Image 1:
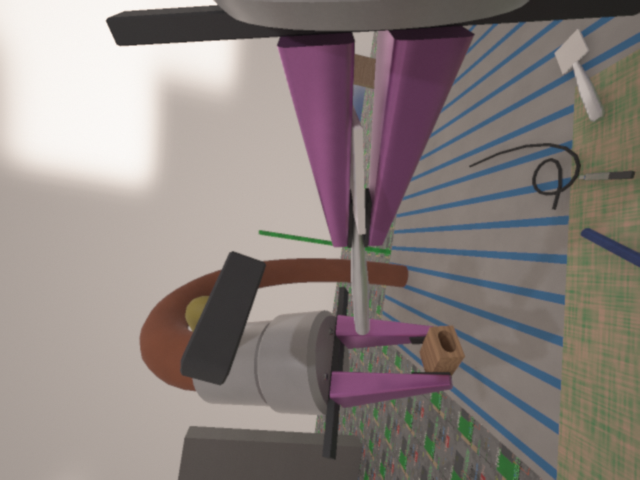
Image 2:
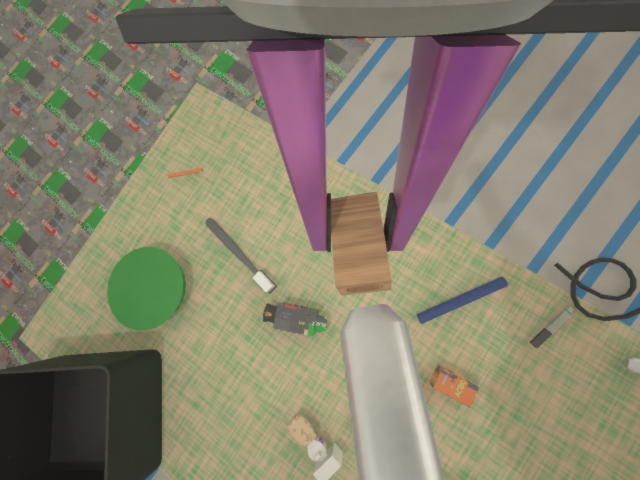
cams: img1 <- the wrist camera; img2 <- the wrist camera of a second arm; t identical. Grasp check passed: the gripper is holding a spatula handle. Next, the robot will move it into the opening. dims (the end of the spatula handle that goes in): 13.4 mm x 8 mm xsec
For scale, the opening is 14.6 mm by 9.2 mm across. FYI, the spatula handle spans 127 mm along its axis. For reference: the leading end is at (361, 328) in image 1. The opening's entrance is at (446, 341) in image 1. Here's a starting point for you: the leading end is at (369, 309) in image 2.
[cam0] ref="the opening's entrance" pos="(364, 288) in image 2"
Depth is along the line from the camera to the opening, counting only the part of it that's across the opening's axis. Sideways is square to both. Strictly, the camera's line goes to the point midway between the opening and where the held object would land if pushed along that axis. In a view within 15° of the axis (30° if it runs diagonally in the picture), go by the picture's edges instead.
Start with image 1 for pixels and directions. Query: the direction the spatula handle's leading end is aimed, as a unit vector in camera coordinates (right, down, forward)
[0.12, 0.74, 0.67]
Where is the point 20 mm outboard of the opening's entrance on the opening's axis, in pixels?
(455, 325)
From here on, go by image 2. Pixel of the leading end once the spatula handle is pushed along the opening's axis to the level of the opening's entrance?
(358, 228)
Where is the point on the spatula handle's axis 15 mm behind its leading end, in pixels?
(384, 390)
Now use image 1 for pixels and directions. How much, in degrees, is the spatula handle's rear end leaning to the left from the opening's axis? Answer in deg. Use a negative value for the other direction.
5.0
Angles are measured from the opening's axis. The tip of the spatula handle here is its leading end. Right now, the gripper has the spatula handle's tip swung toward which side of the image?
Right
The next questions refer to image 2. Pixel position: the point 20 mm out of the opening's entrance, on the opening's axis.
(371, 342)
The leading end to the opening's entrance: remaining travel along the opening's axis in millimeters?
18 mm
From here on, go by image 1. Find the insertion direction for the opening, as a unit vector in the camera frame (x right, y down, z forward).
[0.05, 0.70, 0.71]
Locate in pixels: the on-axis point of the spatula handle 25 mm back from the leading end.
(360, 303)
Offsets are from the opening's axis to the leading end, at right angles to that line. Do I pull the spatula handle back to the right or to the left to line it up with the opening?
right
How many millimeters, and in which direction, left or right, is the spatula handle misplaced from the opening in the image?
49 mm, left
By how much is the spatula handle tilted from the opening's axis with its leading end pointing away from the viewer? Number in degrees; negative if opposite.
-1.2
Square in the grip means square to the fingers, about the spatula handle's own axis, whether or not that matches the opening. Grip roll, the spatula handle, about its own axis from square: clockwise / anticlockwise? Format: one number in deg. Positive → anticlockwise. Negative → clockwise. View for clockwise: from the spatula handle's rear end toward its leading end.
2.8
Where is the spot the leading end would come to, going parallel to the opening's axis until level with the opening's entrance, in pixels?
(360, 342)
